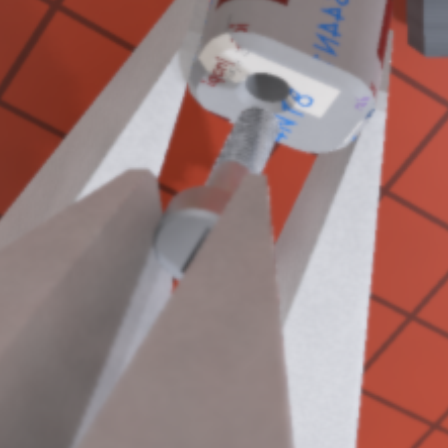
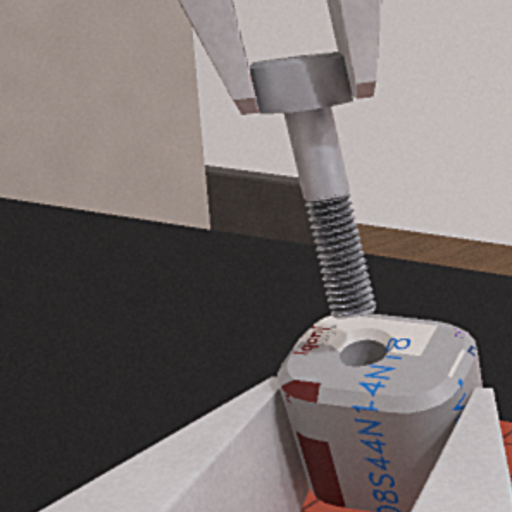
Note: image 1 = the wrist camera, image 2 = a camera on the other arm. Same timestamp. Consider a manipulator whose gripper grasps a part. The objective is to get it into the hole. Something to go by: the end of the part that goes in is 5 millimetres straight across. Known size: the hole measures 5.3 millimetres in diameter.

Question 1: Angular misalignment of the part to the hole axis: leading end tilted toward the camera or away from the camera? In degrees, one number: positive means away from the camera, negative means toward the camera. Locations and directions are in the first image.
20.3
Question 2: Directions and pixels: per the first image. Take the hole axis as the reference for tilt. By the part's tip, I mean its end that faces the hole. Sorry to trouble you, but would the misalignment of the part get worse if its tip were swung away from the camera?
Yes
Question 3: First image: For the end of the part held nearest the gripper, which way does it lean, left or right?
left
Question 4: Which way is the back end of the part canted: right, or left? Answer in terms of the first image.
It's canted left.
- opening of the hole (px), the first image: [266, 93]
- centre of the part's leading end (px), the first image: [259, 123]
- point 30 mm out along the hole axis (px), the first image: [215, 306]
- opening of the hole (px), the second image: [361, 346]
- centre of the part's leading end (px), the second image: [354, 312]
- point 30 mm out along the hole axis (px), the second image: [304, 96]
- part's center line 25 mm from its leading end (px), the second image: [300, 76]
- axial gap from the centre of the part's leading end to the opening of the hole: 4.7 mm
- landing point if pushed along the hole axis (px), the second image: [361, 346]
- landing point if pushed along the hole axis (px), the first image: [266, 93]
